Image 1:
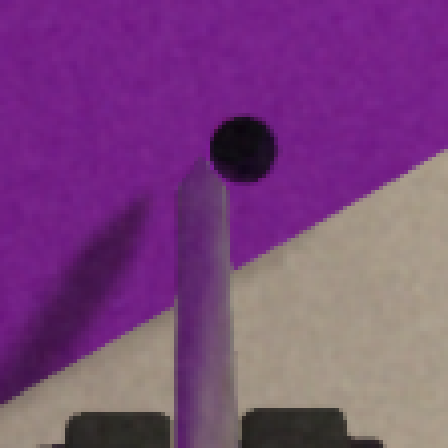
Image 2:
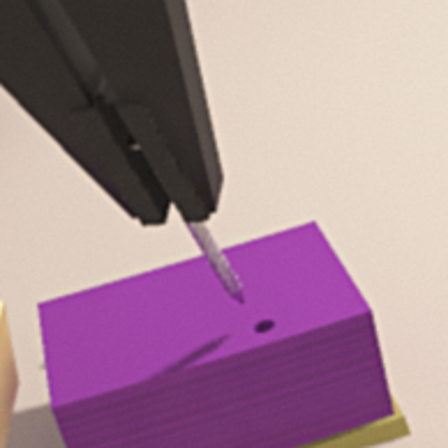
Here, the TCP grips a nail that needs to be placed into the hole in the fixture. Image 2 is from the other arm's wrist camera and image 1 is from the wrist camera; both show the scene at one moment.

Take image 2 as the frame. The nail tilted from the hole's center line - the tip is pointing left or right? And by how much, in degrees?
right, 10 degrees

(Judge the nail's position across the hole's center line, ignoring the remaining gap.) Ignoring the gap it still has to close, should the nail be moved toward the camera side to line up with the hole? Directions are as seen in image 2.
Yes

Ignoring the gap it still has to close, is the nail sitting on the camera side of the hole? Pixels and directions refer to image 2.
No

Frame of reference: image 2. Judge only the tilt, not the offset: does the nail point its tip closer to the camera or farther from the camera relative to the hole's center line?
farther
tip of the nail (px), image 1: [200, 159]
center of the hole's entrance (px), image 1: [242, 150]
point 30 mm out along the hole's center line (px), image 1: [260, 180]
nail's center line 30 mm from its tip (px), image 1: [204, 364]
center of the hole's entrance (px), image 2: [263, 325]
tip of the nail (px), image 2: [242, 303]
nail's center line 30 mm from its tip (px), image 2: [201, 234]
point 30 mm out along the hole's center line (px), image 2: [236, 225]
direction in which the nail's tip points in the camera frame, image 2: [0.30, 0.69, 0.66]
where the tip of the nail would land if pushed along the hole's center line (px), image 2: [249, 326]
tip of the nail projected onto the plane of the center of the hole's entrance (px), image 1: [199, 153]
